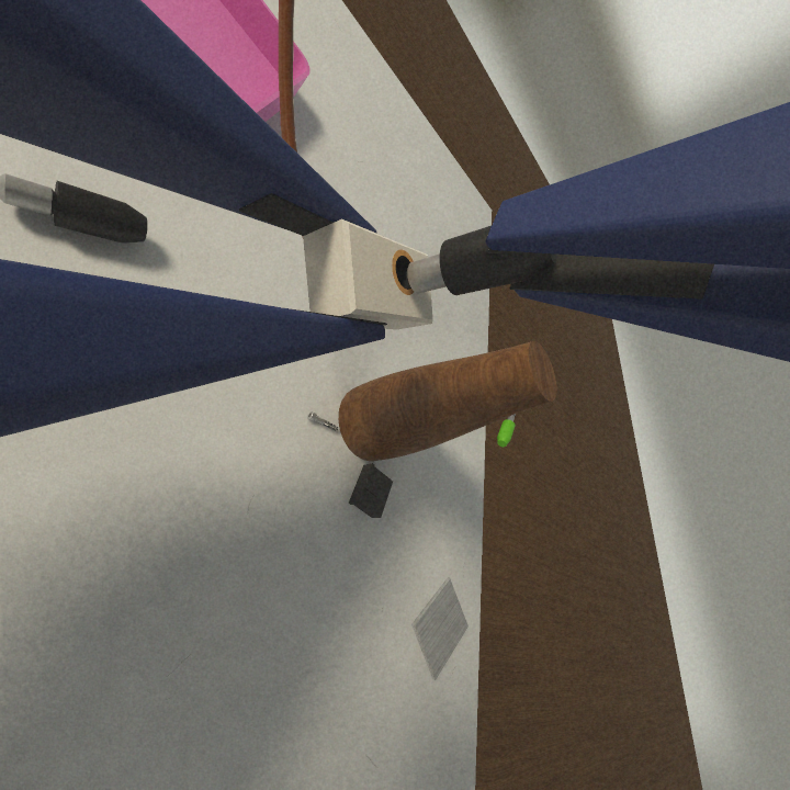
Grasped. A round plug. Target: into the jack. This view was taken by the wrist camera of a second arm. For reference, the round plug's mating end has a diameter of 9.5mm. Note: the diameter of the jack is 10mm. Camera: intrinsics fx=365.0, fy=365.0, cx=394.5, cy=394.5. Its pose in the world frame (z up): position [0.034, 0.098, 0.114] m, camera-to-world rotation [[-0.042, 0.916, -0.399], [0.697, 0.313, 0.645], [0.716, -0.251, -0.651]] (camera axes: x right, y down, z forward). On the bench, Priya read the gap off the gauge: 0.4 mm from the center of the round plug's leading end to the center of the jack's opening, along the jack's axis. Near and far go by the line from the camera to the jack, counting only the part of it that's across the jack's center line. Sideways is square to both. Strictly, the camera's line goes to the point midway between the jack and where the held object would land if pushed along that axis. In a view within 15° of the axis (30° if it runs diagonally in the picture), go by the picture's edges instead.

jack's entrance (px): [405, 272]
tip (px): [412, 278]
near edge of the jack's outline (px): [396, 274]
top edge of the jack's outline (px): [401, 255]
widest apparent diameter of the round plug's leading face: 22 px
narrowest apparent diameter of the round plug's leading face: 11 px
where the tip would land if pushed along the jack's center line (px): [411, 279]
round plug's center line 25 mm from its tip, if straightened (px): [489, 258]

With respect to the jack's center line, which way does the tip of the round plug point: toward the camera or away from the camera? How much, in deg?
0.0 degrees

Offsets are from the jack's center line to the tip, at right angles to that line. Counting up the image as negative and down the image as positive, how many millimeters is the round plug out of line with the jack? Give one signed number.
+2.3 mm

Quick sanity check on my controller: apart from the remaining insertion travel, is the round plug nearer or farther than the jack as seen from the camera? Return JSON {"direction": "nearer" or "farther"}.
{"direction": "farther"}

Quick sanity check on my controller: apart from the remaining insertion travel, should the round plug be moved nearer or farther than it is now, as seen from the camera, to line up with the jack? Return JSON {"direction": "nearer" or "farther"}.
{"direction": "nearer"}

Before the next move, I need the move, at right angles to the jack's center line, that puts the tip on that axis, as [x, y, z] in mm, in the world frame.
[0.0, -3.3, 0.6]

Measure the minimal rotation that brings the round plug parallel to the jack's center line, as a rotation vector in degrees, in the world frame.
[0, 0, 0]

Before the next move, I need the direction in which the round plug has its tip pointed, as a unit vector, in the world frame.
[-0.18, -0.17, -0.97]
